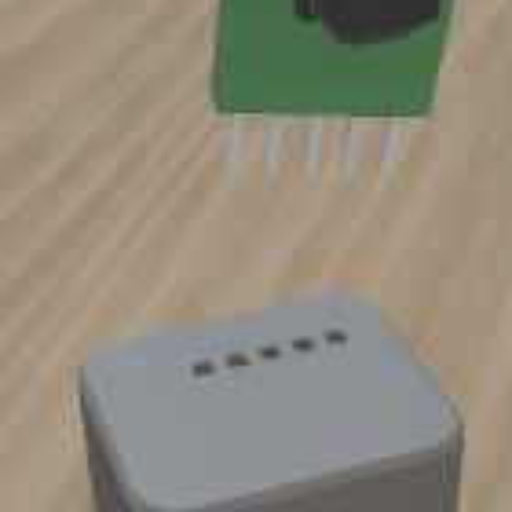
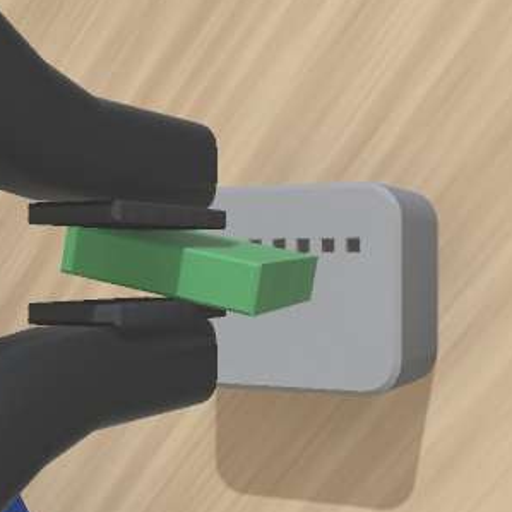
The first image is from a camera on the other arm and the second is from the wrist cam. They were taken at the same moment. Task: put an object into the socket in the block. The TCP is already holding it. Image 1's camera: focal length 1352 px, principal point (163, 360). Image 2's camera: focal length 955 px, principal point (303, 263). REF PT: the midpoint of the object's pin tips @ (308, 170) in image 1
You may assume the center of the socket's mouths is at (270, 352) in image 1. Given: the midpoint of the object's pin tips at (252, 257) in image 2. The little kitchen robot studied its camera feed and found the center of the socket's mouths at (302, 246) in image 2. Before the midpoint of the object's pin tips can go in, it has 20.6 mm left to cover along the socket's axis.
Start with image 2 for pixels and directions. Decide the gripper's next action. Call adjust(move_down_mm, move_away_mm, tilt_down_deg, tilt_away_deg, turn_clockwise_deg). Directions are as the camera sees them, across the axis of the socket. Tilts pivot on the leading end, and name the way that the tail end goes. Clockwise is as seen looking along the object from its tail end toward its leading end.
adjust(-1.5, 3.4, -2, 7, -12)
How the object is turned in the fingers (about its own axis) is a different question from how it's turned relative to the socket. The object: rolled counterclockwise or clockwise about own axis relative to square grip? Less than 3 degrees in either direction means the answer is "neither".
clockwise
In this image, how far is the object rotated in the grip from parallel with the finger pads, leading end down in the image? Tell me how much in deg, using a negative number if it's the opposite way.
-3
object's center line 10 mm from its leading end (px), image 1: (324, 66)
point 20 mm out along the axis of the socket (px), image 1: (267, 175)
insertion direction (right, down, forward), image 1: [0.06, 0.79, 0.60]
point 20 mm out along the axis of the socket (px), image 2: (228, 243)
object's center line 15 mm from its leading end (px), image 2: (197, 263)
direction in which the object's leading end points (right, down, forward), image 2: [0.29, -0.04, 0.95]
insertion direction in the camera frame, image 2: [0.41, 0.00, 0.91]
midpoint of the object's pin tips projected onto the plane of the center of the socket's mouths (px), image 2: (325, 258)
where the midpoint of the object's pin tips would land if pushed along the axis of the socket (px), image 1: (307, 353)
